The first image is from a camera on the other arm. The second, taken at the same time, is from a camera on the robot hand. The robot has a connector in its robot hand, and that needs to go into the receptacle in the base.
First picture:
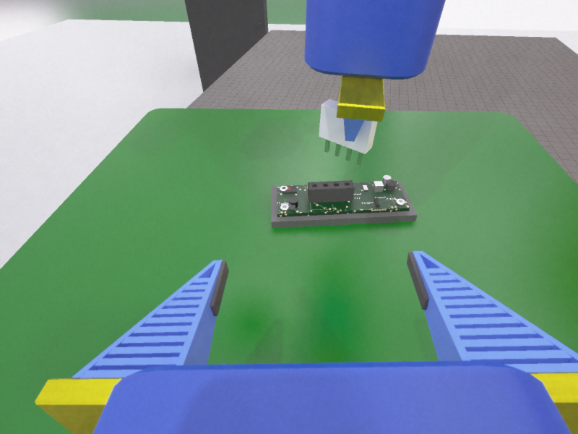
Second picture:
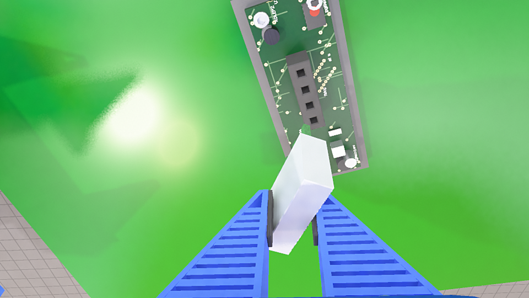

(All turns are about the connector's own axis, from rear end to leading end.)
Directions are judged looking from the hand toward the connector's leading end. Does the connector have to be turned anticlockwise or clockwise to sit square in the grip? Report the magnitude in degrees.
anticlockwise, 26°
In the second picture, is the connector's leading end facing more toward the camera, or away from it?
away
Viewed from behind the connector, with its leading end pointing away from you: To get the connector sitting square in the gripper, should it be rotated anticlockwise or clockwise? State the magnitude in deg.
anticlockwise, 26°
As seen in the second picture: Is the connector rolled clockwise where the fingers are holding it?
yes
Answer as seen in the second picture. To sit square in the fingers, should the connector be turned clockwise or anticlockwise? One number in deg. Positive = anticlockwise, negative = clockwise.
26
